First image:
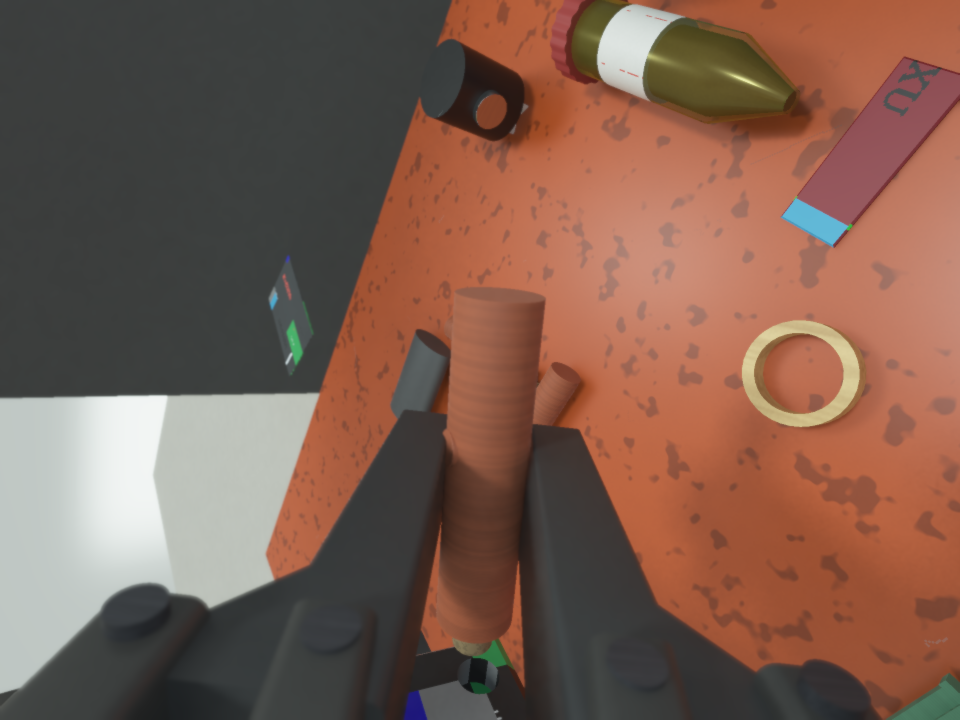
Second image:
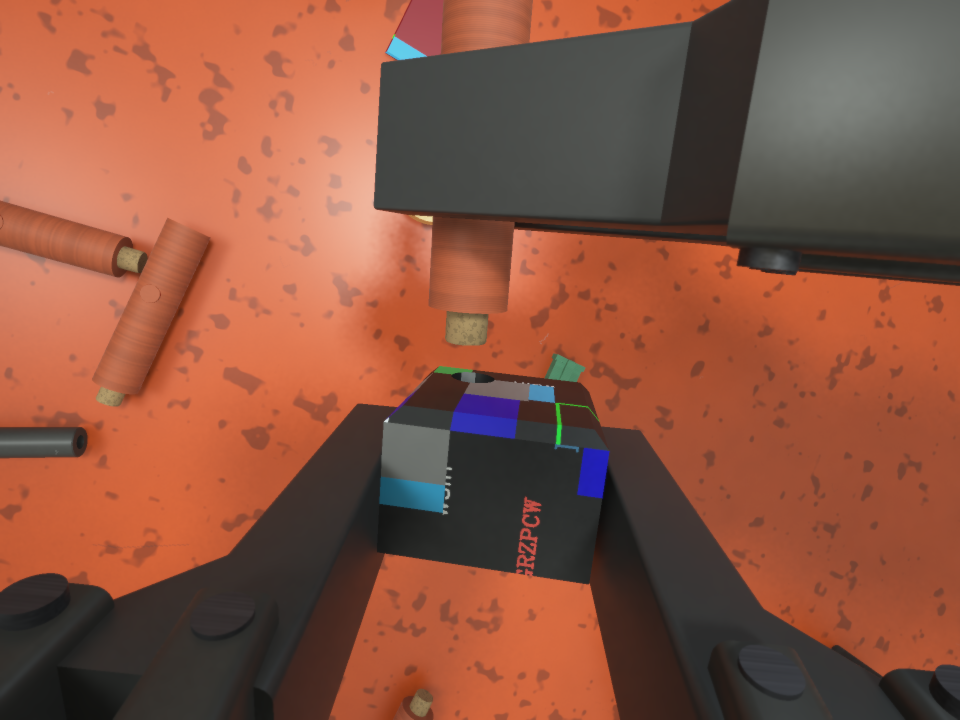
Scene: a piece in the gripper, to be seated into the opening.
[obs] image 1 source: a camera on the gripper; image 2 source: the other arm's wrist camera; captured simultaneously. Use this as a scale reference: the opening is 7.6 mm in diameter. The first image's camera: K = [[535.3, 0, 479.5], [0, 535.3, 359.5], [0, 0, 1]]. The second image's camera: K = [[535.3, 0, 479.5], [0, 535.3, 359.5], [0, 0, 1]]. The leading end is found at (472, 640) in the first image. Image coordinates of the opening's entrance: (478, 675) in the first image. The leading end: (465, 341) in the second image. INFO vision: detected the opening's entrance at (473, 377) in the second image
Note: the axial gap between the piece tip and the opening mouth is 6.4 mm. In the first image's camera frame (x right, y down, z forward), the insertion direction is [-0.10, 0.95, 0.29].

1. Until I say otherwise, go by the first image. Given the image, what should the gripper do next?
Move the piece 1.9 mm to the right and 0.9 mm nearer to the camera. Then slide it straight in.
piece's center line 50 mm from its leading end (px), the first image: (493, 373)
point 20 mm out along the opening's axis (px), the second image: (484, 262)
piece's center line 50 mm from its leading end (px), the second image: (487, 14)
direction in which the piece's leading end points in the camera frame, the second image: [-0.07, 0.97, 0.23]
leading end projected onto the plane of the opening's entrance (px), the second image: (462, 377)
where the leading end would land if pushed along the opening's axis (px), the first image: (468, 669)
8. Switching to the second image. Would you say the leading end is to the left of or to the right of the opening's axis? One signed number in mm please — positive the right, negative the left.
-1.8
